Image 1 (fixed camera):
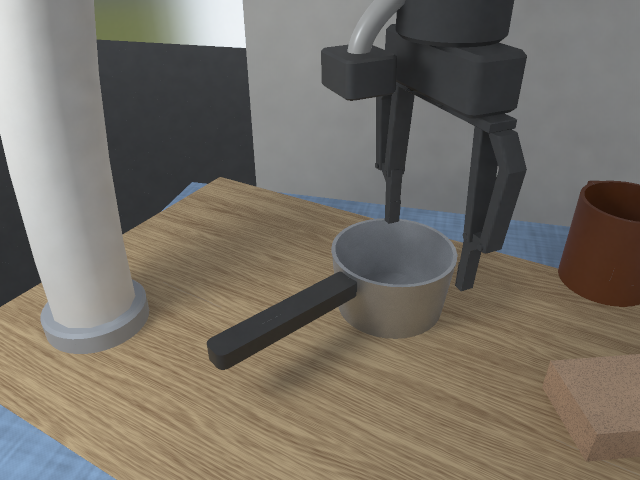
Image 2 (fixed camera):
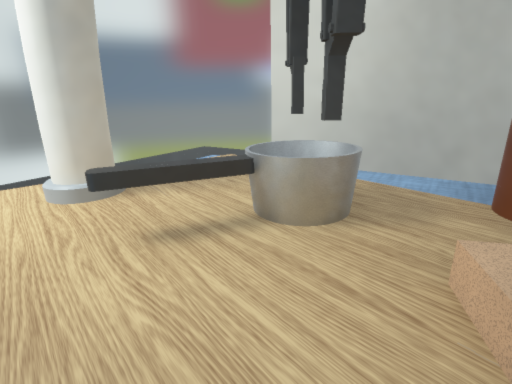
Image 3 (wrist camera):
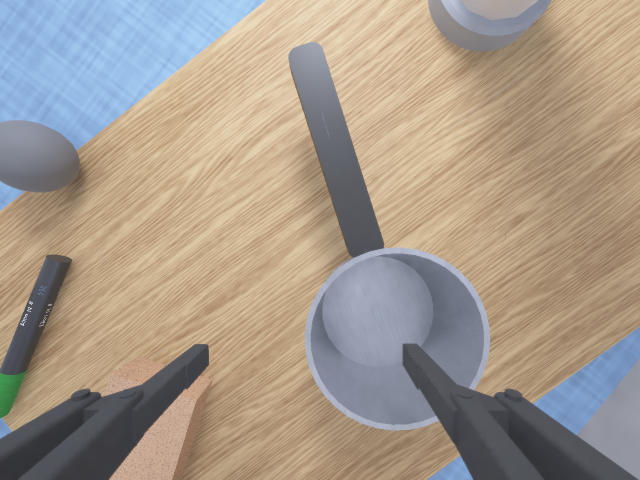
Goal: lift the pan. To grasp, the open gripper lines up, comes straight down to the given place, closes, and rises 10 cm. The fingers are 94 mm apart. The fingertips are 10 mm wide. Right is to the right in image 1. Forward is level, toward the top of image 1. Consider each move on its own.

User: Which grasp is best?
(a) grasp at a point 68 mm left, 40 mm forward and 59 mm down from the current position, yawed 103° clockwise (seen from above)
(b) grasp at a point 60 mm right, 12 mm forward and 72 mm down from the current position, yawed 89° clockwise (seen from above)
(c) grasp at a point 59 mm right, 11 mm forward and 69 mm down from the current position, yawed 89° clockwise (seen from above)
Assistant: (a)

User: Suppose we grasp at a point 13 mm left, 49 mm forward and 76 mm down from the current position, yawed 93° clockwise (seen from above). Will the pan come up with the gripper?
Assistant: No

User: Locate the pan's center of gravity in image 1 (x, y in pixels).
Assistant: (383, 286)
